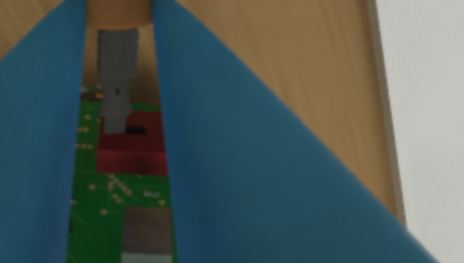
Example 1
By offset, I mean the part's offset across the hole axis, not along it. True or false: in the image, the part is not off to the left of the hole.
False

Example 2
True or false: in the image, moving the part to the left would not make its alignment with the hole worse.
False

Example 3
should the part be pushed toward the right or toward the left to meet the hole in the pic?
toward the right

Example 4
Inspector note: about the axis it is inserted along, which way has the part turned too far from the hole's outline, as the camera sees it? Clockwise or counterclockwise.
counterclockwise

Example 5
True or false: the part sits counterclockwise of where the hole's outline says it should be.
True.

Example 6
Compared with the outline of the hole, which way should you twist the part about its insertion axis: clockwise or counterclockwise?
Twist it clockwise.

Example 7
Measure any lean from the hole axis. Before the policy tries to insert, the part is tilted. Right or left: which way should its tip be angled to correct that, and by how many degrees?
Right, 2 degrees

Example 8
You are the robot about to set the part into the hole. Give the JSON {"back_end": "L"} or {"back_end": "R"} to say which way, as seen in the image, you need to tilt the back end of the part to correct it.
{"back_end": "L"}

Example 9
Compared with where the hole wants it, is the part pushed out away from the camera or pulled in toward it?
Pulled in

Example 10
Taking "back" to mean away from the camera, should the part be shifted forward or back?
back
